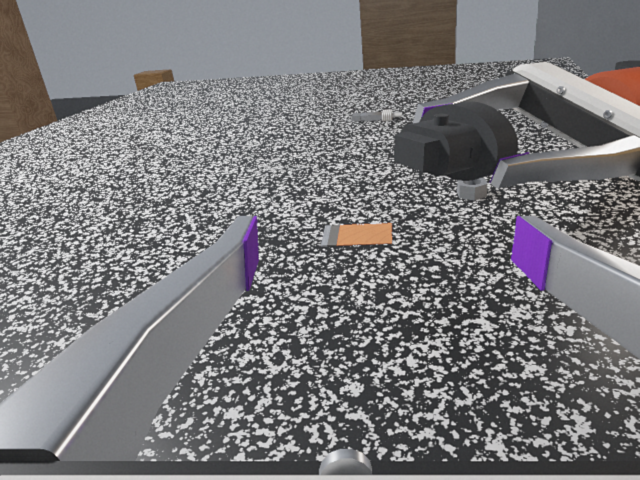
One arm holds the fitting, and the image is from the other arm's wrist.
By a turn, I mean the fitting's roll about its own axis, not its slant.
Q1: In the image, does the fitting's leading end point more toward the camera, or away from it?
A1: toward
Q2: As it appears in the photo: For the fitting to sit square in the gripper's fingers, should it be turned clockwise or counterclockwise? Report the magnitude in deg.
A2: clockwise, 18°
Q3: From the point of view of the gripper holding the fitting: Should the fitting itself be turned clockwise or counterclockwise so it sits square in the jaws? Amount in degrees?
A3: counterclockwise, 18°
